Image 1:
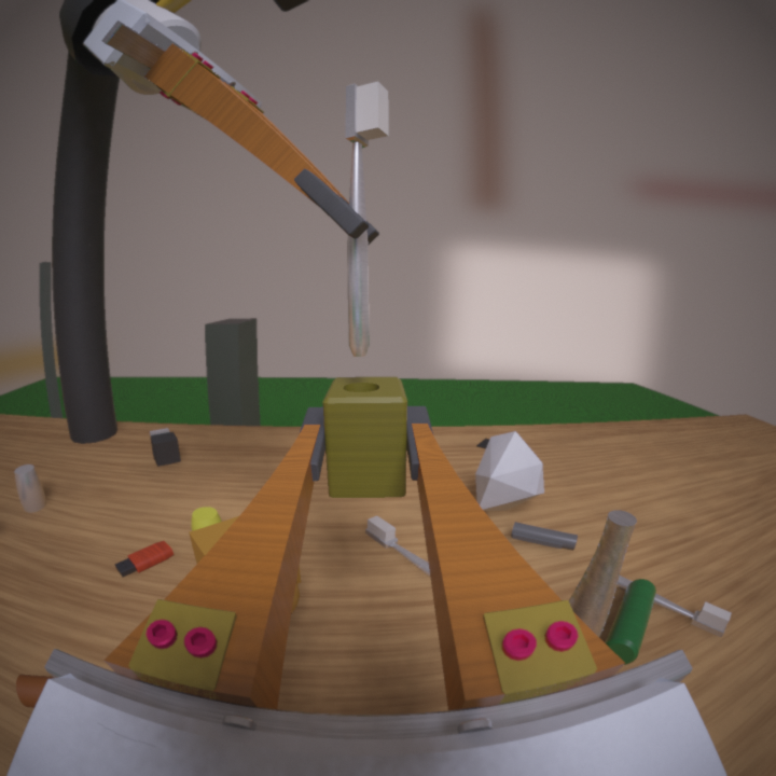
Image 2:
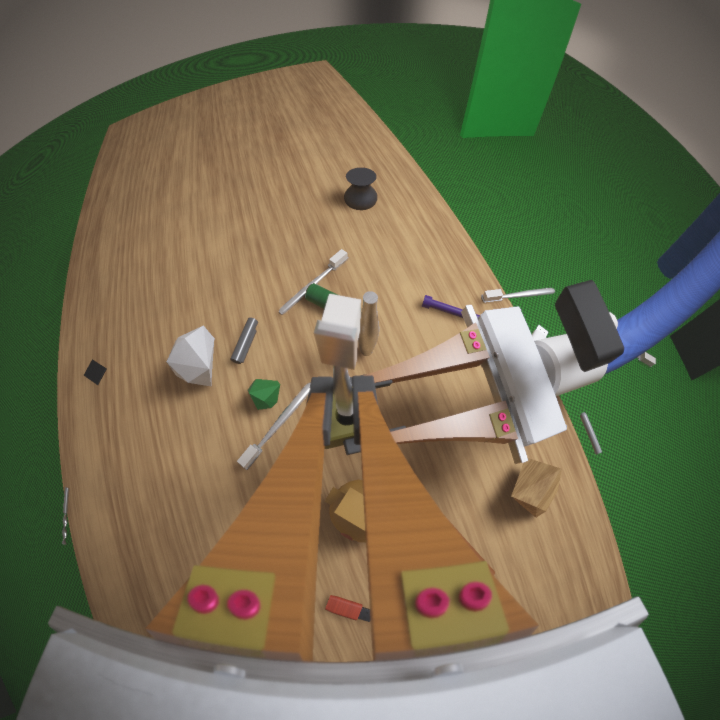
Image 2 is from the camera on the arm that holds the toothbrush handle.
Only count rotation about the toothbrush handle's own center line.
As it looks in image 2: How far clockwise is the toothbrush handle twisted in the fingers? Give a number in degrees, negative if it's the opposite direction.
14
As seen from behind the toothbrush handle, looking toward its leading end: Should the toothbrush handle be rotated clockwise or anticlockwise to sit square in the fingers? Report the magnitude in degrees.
Anticlockwise, 14°
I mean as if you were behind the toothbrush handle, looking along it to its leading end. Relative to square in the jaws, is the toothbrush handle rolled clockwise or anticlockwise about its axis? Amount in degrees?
Clockwise, 14°
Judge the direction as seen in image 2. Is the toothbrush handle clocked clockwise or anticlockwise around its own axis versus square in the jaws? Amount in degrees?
Clockwise, 14°
